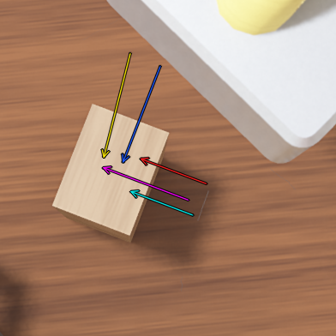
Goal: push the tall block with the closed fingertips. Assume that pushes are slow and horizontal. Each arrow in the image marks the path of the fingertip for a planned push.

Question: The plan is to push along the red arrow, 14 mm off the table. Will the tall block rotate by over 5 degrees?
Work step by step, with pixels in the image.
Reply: The push goes from (206, 183) to (141, 158).
In the image, it goes mostly left.
The center of mass is at (113, 179). Projected to the push's height, it's at (114, 184).
The push's line passes above the center of mass.
Pushing left, above the center of mass, turns it counterclockwise.
Answer: Yes.
